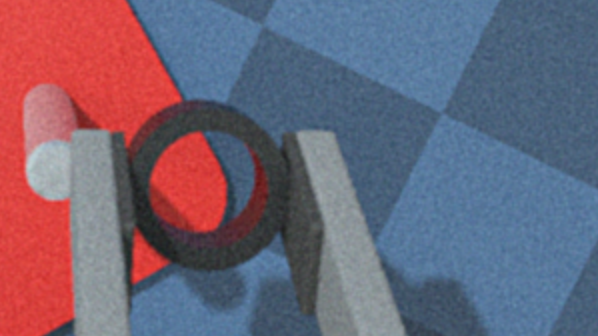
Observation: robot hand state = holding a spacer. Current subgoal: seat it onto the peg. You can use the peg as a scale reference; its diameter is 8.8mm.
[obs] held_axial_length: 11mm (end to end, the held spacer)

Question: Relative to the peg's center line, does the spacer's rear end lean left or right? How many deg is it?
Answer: left, 0.3°
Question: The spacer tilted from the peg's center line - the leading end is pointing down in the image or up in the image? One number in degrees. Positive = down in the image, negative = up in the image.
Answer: 2.0
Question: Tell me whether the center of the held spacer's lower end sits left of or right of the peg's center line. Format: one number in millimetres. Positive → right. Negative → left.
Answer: 20
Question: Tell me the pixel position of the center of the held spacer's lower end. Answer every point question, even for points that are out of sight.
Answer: (198, 175)
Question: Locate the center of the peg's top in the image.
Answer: (57, 171)
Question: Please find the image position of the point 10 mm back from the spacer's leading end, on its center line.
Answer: (207, 188)
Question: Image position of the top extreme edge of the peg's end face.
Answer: (57, 147)
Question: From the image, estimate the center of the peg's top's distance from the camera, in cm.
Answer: 21.8 cm
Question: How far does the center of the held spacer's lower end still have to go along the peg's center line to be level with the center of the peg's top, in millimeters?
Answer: Unclear from nearly end-on: probably 0 to 23 mm. A look from the side would settle it.
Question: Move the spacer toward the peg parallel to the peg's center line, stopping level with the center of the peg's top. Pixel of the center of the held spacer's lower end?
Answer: (194, 169)
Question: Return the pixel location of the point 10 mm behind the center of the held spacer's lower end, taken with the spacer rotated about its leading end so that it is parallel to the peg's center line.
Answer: (208, 190)
